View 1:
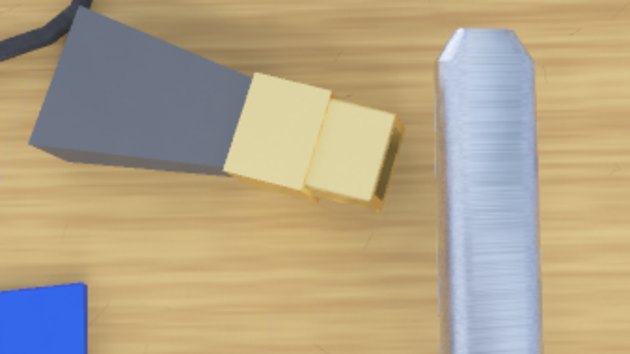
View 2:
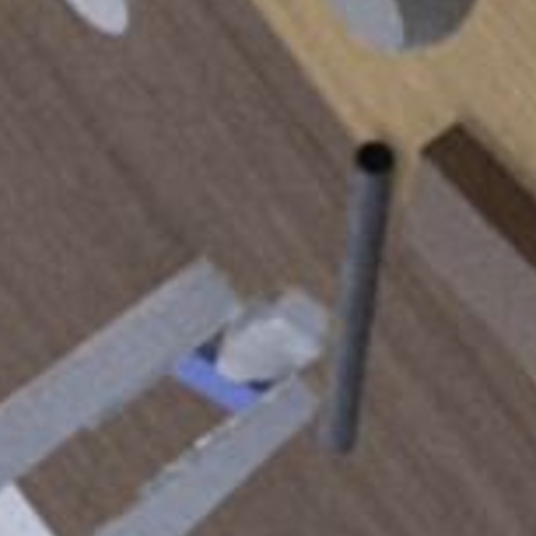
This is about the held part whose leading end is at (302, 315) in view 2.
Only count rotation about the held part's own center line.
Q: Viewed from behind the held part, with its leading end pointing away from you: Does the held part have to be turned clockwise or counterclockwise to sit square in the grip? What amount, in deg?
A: 20 degrees counterclockwise
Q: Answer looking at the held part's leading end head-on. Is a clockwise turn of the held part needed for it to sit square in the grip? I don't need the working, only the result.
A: Yes
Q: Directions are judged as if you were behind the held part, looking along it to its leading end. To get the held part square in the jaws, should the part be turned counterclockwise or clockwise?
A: Counterclockwise
